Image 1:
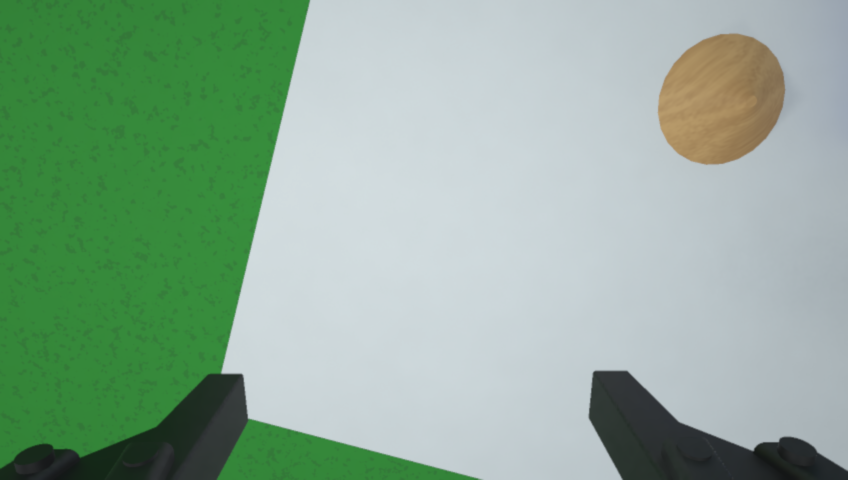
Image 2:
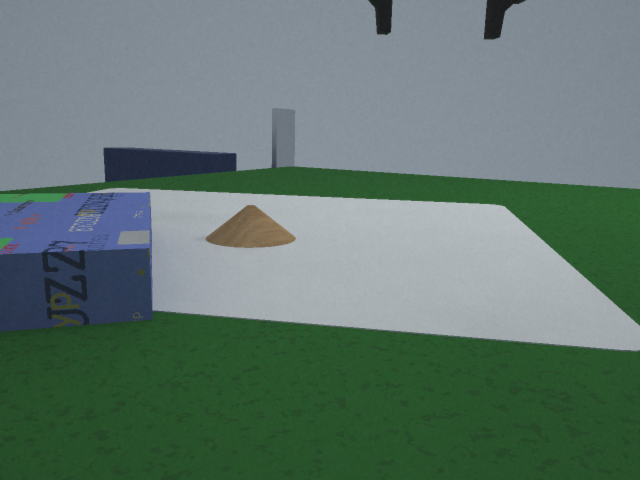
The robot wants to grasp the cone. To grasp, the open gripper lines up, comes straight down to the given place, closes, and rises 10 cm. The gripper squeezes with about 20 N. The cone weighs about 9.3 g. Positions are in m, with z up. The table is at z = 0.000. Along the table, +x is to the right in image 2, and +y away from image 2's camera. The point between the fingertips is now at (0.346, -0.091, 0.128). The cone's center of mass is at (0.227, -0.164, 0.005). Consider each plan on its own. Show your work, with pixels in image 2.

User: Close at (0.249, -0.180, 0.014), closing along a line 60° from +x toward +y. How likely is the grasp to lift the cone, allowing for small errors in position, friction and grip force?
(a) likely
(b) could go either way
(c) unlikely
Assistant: Open fingertips: (247, 228) and (316, 212)
Their height above the table: 0.014 m
Way in: clear.
Between the pads: nothing. They close 0.010 m short of it.
Answer: c

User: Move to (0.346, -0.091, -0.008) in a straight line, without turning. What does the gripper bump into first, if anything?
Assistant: Path of the gripper's tip: (438, 35) to (426, 232)
Height above the table: 0.128 m to -0.008 m
After 0.128 m, a finger hits the table at (474, 222).
Answer: The table
